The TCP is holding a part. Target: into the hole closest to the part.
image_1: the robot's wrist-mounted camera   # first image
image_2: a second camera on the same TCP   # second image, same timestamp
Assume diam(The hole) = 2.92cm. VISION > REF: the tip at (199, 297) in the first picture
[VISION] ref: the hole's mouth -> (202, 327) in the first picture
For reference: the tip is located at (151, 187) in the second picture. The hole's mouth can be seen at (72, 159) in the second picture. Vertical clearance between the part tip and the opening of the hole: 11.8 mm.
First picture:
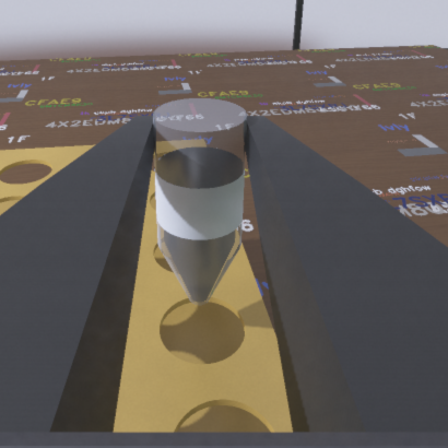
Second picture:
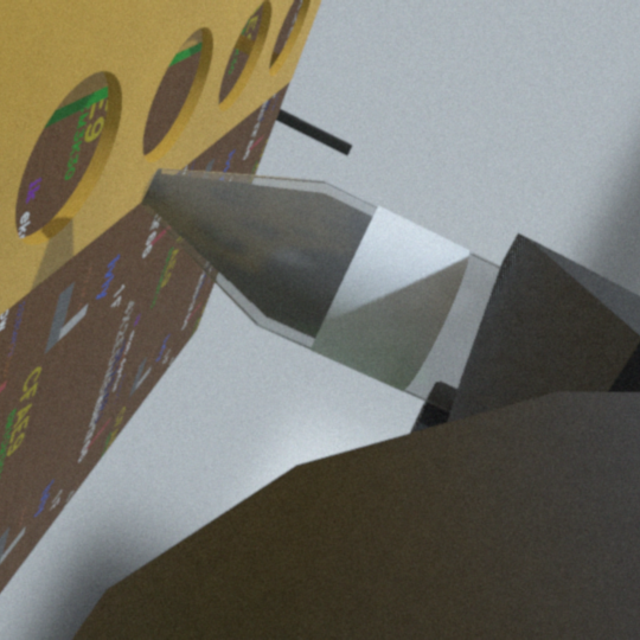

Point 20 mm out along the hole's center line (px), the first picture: (202, 280)
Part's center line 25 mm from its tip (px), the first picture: (199, 235)
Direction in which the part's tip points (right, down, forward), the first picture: [0.00, 0.93, 0.37]
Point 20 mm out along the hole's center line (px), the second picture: (196, 217)
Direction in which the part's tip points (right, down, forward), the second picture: [-0.89, -0.42, -0.18]
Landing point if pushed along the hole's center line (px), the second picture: (77, 152)
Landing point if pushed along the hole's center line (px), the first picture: (199, 324)
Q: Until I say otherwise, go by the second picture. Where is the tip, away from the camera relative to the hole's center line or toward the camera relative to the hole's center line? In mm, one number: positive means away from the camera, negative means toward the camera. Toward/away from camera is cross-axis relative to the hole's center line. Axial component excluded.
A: 0.6
